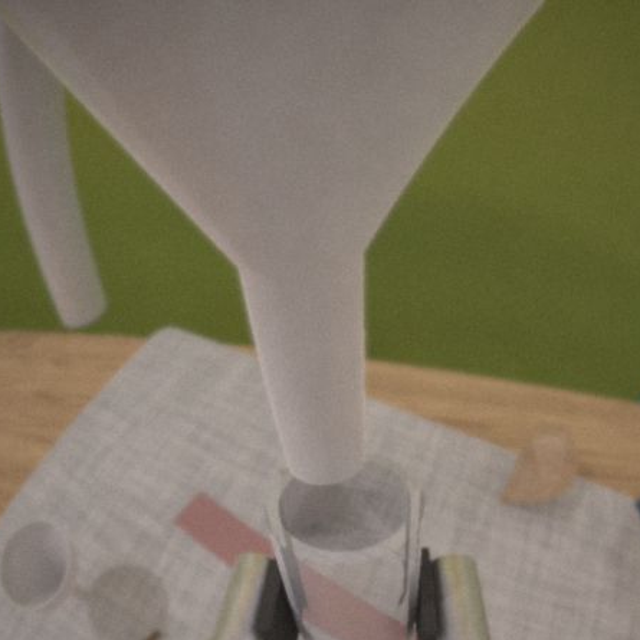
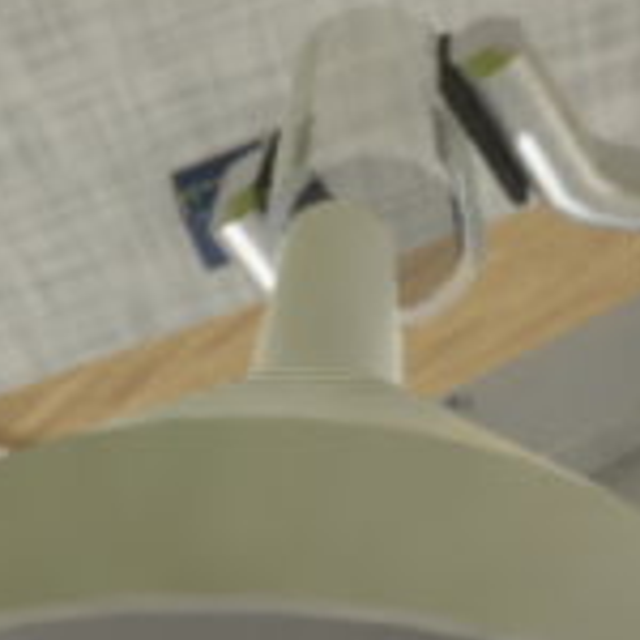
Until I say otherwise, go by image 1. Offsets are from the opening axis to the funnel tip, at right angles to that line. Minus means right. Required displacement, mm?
-2 mm
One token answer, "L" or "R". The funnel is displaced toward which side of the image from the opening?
L
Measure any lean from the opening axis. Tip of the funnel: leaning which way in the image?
Right
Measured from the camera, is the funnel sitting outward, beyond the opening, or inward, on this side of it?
Outward
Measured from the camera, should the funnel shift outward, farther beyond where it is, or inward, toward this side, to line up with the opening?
Inward
